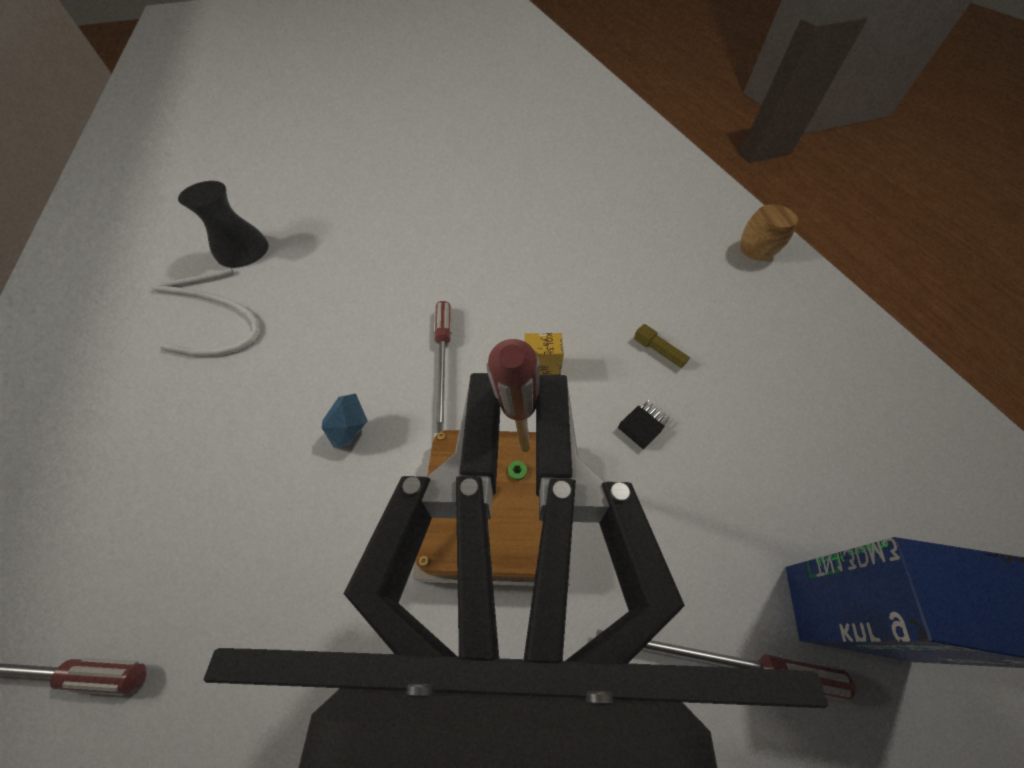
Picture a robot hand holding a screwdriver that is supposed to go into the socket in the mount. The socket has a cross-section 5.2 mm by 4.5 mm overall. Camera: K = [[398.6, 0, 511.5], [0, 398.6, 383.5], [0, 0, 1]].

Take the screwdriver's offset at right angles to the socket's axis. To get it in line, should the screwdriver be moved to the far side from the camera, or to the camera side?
To the camera side, 2.8 mm.
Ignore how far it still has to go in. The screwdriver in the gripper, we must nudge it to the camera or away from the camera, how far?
To the camera, 2.8 mm.
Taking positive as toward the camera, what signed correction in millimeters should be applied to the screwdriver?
+2.8 mm
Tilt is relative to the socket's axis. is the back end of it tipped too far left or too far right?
left
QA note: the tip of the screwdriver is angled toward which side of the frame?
Right
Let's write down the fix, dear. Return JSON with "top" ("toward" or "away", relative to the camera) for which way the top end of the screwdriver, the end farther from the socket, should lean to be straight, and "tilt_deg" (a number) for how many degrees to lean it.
{"top": "away", "tilt_deg": 13.3}
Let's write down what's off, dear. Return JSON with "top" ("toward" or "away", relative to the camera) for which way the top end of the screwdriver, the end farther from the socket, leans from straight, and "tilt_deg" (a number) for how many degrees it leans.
{"top": "toward", "tilt_deg": 13.3}
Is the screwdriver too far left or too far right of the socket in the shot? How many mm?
Right, 4.1 mm
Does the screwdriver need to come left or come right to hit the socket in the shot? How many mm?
Left, 4.1 mm
